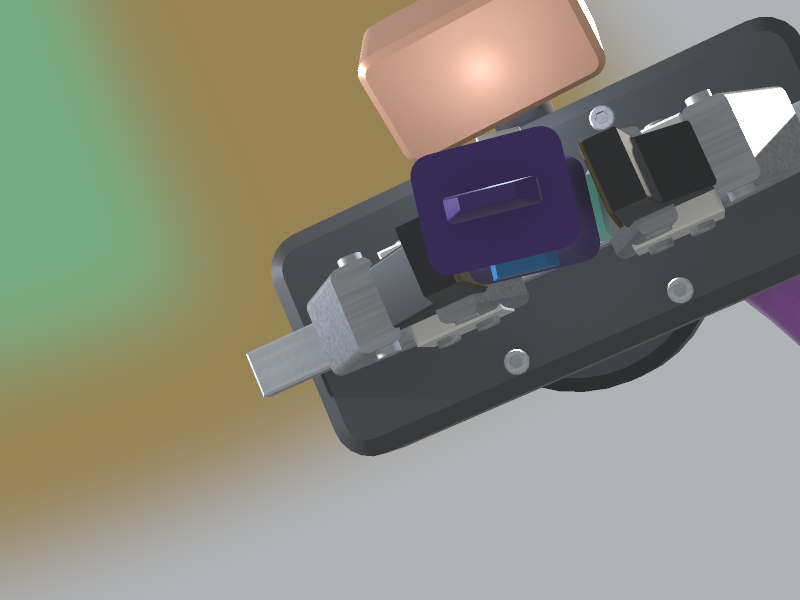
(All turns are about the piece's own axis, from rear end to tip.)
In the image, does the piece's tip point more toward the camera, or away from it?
toward
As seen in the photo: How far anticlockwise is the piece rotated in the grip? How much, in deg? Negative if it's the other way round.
-11
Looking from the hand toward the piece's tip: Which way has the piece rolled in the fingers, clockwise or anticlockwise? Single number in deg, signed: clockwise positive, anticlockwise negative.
-11
